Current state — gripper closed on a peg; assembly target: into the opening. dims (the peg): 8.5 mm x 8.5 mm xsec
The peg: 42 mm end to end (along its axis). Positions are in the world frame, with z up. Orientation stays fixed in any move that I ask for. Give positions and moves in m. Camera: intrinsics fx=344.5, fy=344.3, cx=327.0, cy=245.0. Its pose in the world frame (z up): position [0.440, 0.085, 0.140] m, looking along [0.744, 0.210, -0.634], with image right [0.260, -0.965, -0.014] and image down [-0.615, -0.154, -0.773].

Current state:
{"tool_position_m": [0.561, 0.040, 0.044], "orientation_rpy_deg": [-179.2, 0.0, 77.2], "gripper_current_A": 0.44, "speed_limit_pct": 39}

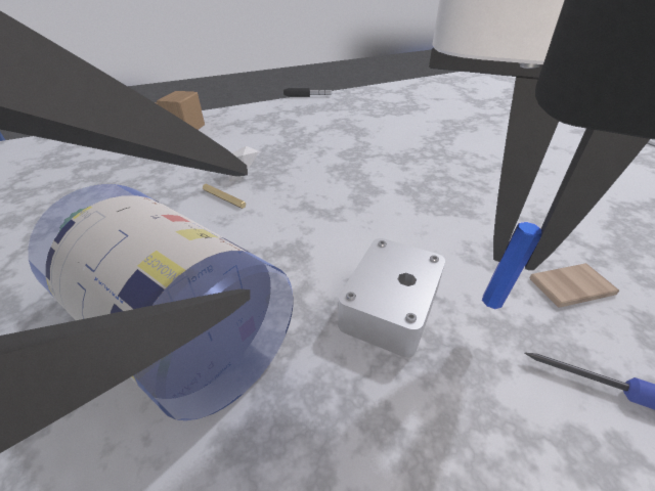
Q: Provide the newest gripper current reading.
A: 0.44 A

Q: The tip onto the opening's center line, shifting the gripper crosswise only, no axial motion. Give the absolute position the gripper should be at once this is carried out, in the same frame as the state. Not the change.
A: [0.567, 0.078, 0.044]
